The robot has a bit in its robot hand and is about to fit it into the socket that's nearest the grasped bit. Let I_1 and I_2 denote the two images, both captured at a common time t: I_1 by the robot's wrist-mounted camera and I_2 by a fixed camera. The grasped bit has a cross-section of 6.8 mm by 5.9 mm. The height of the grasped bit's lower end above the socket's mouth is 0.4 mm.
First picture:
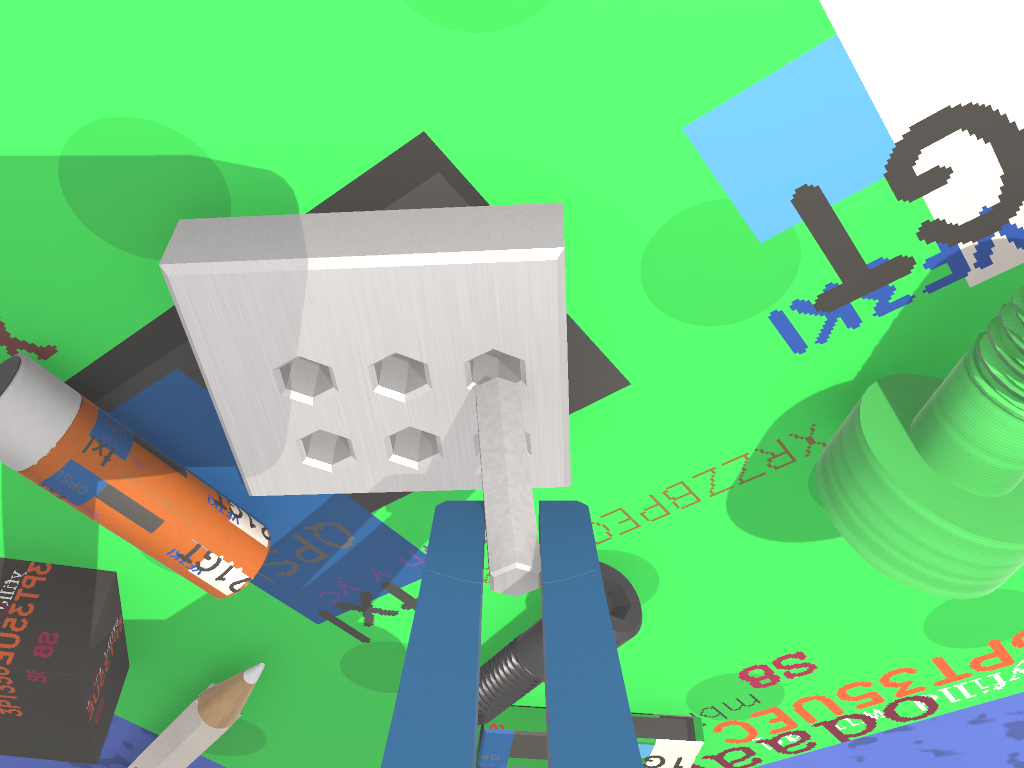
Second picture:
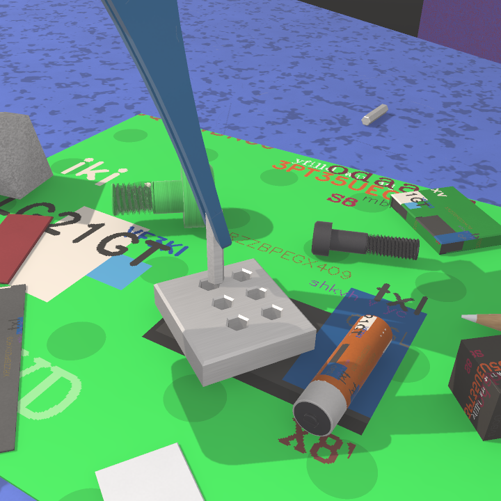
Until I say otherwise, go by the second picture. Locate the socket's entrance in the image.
(209, 283)

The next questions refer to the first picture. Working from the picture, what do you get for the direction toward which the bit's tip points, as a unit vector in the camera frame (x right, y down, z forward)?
[-0.08, -0.70, 0.71]

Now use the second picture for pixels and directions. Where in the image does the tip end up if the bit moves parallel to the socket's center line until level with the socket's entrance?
(216, 281)

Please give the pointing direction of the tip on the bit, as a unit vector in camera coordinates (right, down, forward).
[0.00, 0.88, 0.47]

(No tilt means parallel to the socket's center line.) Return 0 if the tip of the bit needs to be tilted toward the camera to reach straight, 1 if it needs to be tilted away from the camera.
1

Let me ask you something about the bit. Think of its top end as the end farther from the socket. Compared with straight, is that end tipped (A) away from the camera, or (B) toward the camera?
A

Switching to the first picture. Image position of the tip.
(497, 392)

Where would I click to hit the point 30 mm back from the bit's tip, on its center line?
(515, 578)

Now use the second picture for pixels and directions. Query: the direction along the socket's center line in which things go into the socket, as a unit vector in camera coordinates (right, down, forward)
[-0.03, 0.83, 0.55]

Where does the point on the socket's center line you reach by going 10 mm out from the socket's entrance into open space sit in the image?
(209, 262)

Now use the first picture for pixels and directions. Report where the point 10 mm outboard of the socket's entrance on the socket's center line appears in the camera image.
(493, 428)

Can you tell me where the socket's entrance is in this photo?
(495, 374)

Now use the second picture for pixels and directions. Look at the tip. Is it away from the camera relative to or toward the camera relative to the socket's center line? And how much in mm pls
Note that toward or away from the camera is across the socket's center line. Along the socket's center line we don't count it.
Away, 1.2 mm

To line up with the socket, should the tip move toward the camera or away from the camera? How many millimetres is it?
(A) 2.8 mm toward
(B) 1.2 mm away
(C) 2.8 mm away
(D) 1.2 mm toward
D

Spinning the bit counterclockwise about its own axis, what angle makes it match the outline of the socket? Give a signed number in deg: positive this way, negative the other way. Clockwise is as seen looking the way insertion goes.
4

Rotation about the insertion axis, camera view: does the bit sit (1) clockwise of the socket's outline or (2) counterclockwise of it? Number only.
1

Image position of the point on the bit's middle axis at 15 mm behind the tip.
(215, 247)

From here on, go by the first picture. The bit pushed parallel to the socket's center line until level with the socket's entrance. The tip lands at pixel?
(497, 390)

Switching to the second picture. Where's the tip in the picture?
(216, 280)

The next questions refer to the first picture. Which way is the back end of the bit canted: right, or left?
It's canted right.

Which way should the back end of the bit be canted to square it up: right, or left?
It should be canted left.
